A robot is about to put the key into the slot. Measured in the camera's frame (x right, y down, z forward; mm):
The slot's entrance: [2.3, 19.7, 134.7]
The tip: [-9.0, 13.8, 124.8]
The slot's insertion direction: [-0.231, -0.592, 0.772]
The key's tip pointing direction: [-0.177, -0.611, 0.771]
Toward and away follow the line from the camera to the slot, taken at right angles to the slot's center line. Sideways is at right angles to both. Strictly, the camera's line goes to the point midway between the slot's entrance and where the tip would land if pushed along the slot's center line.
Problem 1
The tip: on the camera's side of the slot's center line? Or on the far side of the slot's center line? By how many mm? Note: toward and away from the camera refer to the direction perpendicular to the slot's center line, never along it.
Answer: Camera's side, 12.8 mm

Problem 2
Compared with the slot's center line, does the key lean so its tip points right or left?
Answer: Right

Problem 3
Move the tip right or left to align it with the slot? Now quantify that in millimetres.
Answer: Right, 9.7 mm

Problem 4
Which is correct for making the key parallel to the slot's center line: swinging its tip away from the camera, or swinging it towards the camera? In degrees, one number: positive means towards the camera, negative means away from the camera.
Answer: 0
